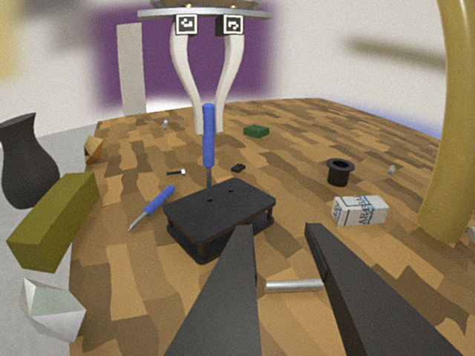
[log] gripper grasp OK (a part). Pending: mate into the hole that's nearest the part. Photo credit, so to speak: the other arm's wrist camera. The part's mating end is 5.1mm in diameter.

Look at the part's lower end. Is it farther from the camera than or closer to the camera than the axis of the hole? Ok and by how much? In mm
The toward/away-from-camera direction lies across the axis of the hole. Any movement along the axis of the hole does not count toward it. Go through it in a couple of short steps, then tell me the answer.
Leading end at [209, 197], hole at [209, 200]
Gap along the axis ≈ 0.8 mm
Pushed straight in, it lands at [209, 198]
Its miss has a component of 1.8 px farther from the camera
Scale that way ≈ 0.54 px/mm
Offset = 1.8 / 0.54 = 3.3 mm
Answer: 3.3 mm farther
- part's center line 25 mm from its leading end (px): [208, 175]
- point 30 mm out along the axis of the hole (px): [208, 173]
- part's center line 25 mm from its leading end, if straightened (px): [207, 175]
